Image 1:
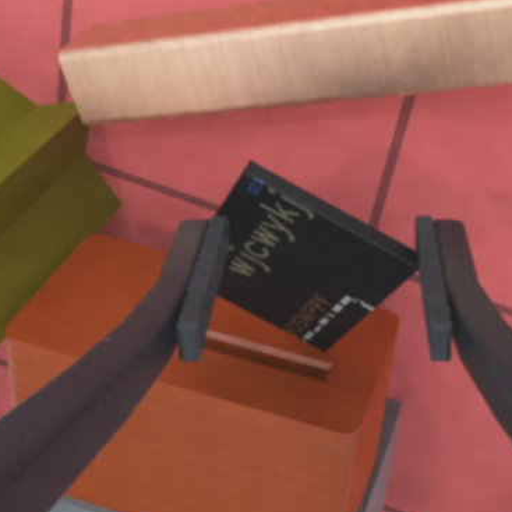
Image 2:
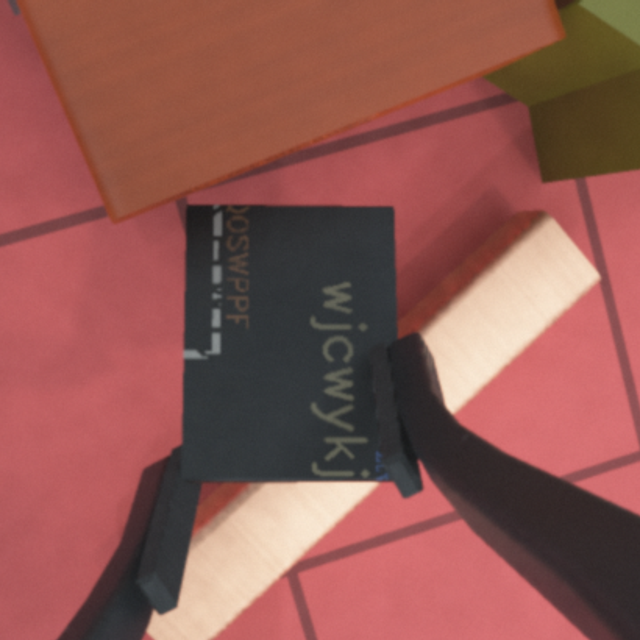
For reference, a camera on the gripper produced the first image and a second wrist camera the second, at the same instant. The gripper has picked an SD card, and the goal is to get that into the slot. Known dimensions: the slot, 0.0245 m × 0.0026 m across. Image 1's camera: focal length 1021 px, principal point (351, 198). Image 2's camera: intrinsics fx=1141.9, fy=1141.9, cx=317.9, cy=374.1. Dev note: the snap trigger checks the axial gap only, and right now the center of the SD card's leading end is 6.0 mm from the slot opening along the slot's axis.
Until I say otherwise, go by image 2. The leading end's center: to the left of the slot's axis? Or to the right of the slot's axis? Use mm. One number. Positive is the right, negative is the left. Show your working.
Leading end at (290, 207), slot at (275, 156)
Gap along the axis ≈ 6.0 mm
Pushed straight in, it lands at (270, 159)
Its miss has a component of 5.0 px to the left
Scale that way ≈ 8.75 px/mm
Offset = 5.0 / 8.75 = 0.6 mm
Final answer: -0.6
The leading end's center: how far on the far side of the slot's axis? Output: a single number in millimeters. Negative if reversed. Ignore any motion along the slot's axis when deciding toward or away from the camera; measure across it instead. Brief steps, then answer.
Image 2: leading end at (290, 207), slot at (275, 156)
Image 1: leading end at (254, 308), slot at (244, 349)
Let g be the gap along the axis, d the offset away from image 2's camera, and s the offset to the right in image 2
s ≈ -0.6 mm
In image 2 it looks 6.1 mm out along the axis: 1.0 g + 0.02 d = 6.1
In image 1 it looks 5.9 mm out along the axis: 0.74 g + 0.66 d + 0.12 s = 5.9
Solving: g = 6.1 mm, d = 2.3 mm
Final answer: 2.3
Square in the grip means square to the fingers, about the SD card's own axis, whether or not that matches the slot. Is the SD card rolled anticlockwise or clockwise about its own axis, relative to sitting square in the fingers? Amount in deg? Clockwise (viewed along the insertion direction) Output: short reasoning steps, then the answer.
Across its leading end, its midline runs from (186, 206) to (393, 208)
Square in the fingers, that would run from (195, 220) to (390, 194)
So it's rolled about 21° clockwise
Final answer: 21 degrees clockwise
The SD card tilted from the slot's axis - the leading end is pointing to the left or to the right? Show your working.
Leading end at (290, 207)
30 mm back along its center line: (291, 463)
If it were straight, that would be at (384, 441)
The difference has a component of 89.7 px to the left
At about 8.67 px/mm, that's 89.7 / 8.67 = 10.3 mm
Its rear end leans asin(10.3 / 30) = 20° that way, so its leading end points to the right
Final answer: right
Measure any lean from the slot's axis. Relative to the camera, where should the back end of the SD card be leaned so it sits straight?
Away from the camera
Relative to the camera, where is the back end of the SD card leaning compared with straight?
Toward the camera
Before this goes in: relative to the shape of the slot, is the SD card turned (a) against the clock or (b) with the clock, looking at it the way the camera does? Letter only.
a
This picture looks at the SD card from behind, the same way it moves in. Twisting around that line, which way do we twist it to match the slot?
Clockwise.
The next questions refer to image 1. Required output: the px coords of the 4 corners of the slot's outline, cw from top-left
(170, 322), (327, 366), (322, 378), (163, 333)
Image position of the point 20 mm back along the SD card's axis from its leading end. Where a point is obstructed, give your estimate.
(301, 254)
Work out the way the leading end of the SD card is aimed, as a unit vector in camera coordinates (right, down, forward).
[-0.38, 0.44, 0.81]
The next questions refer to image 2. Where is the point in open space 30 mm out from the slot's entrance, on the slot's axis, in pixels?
(371, 397)
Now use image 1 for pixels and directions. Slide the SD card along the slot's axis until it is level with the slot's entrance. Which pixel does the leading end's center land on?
(252, 340)
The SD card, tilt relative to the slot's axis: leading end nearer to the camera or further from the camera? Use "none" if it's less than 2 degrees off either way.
further
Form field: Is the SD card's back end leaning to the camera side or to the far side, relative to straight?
The back end leans 28° to the camera side.
